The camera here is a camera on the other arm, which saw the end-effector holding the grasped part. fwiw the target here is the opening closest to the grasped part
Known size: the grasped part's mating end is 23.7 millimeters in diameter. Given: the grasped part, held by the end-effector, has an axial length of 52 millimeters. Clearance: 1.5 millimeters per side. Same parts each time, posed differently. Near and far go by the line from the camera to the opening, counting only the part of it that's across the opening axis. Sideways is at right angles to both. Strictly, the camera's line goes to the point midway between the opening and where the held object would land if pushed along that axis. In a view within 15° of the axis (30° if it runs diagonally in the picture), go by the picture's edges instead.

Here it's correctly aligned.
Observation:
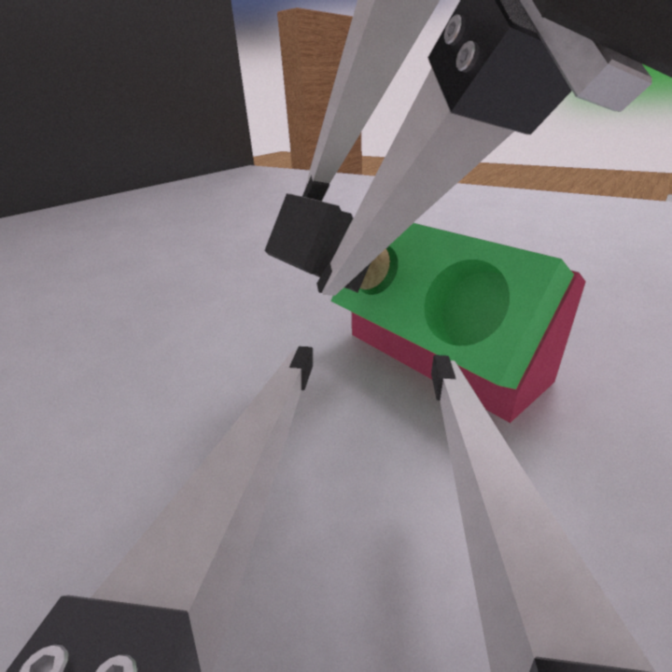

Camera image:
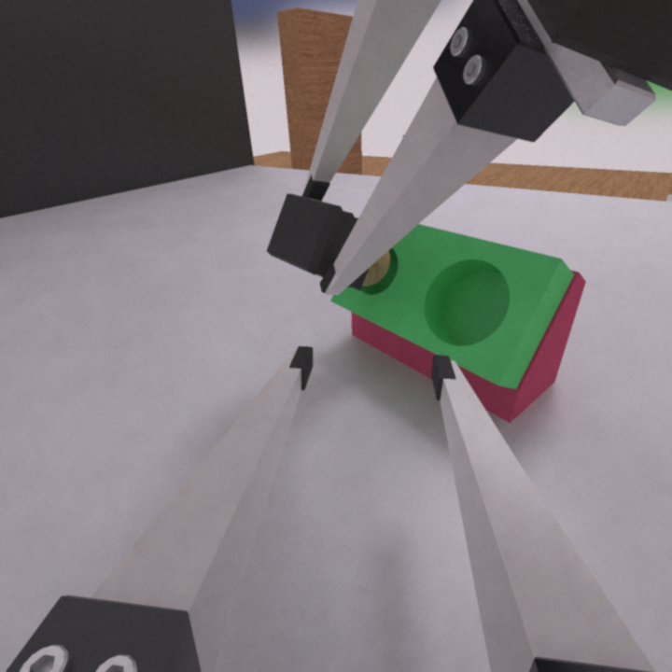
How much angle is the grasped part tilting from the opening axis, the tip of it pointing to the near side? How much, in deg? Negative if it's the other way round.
-2
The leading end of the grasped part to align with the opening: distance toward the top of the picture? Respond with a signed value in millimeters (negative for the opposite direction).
-2
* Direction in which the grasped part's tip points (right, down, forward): [0.65, 0.13, 0.75]

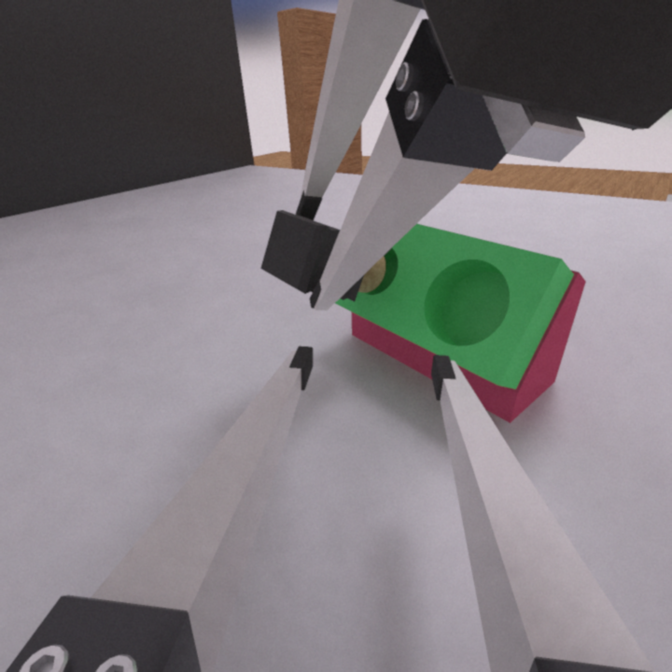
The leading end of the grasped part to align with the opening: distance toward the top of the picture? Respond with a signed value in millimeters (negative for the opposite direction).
2
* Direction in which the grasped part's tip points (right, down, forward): [0.71, 0.05, 0.71]

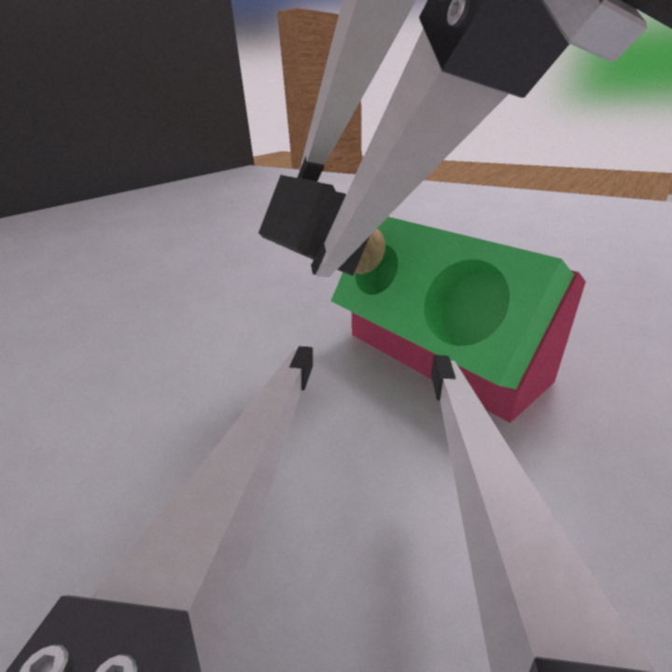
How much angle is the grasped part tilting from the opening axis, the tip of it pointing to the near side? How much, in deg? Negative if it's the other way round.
0
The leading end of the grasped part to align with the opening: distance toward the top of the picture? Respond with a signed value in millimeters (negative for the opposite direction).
-6
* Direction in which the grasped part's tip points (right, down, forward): [0.66, 0.17, 0.73]
